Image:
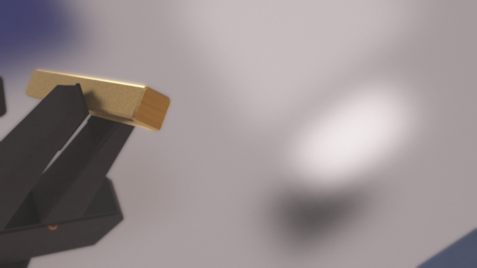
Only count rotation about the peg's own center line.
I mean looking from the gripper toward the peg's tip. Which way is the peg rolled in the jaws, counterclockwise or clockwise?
Counterclockwise

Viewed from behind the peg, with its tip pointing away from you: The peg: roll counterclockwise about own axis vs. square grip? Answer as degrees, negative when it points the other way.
+22

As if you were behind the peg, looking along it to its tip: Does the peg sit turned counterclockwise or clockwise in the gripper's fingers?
Counterclockwise

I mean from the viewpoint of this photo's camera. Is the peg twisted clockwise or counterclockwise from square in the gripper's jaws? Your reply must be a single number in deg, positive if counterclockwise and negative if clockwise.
-22
